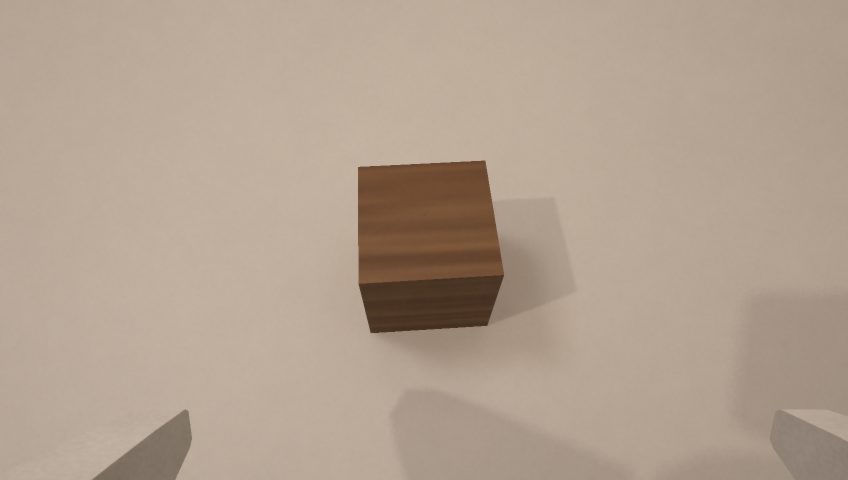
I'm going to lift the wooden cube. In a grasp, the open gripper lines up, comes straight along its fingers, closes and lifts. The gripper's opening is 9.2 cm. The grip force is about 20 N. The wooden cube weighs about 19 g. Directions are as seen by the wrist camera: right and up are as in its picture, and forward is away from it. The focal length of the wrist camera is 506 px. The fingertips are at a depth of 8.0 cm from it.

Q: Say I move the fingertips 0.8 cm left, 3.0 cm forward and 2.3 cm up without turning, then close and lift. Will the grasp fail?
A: Yes
